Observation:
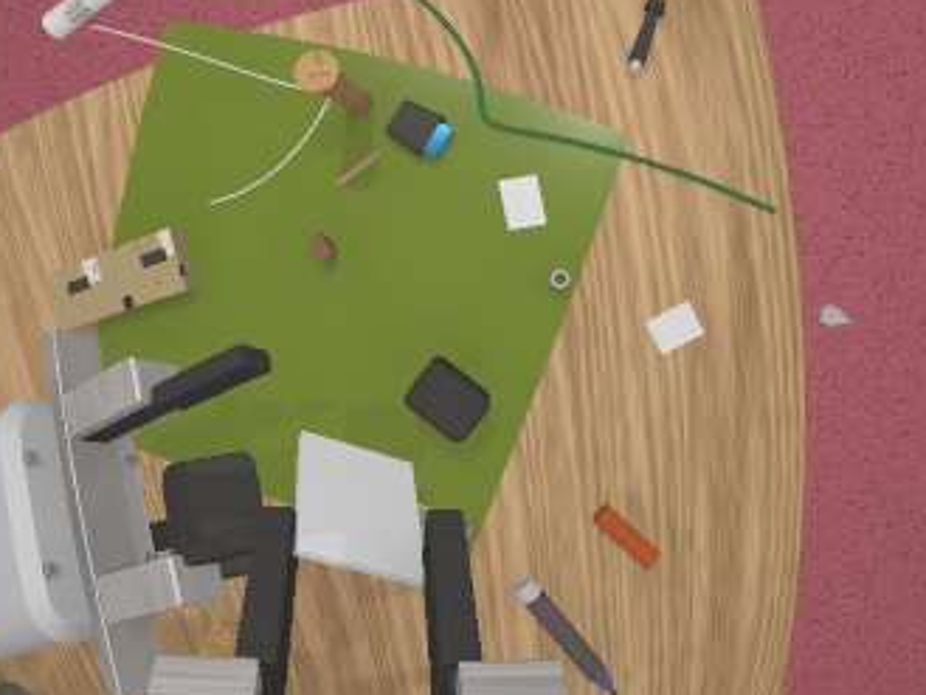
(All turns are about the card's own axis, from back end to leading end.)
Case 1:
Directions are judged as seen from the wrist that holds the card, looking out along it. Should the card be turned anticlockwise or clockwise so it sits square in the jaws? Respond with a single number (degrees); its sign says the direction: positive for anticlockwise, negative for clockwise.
22
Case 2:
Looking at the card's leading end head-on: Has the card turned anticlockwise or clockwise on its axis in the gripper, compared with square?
anticlockwise
